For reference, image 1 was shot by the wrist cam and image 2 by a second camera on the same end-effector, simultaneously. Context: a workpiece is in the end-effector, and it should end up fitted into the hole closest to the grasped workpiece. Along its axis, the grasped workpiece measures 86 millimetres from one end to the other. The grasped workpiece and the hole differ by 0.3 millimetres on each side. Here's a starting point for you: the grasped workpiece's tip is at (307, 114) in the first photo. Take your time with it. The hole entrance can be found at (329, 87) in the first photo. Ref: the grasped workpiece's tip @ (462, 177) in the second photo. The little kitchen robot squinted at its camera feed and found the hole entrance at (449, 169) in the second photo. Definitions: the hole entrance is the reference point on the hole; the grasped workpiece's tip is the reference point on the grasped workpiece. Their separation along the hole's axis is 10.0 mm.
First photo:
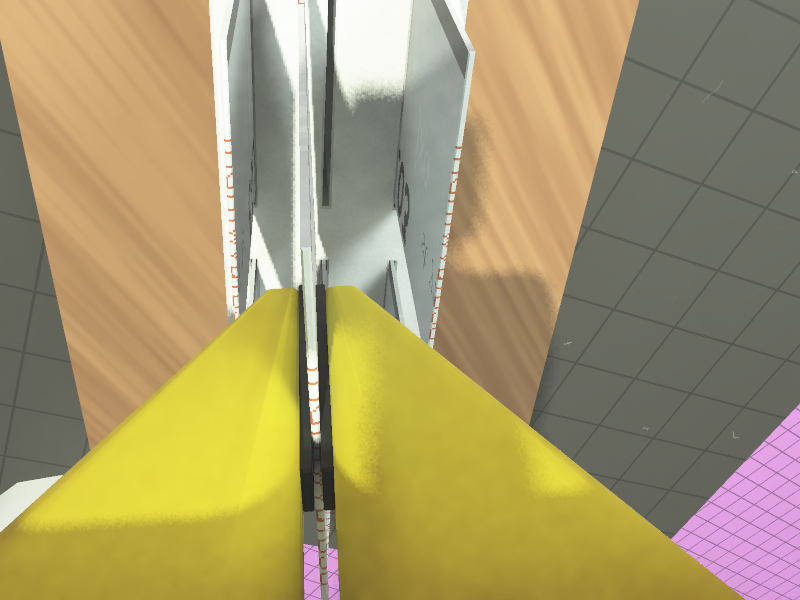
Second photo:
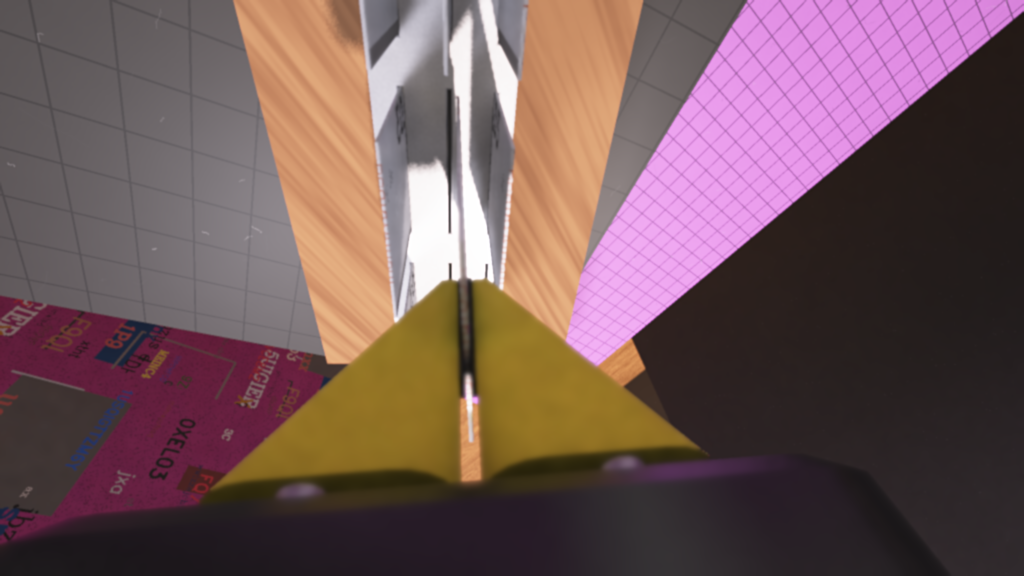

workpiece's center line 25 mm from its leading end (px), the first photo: (309, 178)
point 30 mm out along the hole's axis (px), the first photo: (335, 158)
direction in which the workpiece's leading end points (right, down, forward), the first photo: [-0.10, -0.61, 0.79]
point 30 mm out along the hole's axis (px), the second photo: (448, 207)
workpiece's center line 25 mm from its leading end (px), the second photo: (463, 211)
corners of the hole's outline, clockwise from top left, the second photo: (446, 92), (451, 92), (451, 232), (447, 232)
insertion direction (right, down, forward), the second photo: [-0.10, -0.61, 0.79]
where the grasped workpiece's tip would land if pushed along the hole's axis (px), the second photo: (461, 166)
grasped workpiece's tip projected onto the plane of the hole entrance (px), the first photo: (306, 92)

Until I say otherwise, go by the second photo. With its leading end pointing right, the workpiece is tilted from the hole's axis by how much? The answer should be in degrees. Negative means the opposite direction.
0

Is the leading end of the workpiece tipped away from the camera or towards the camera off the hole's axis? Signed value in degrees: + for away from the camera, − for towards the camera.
0

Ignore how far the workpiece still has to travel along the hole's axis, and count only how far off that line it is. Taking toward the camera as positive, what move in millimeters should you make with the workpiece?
-1.2 mm

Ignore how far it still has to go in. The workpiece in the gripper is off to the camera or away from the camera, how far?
To the camera, 1.2 mm.

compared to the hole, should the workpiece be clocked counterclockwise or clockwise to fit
clockwise

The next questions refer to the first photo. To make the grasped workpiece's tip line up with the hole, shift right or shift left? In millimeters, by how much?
right, 4.5 mm
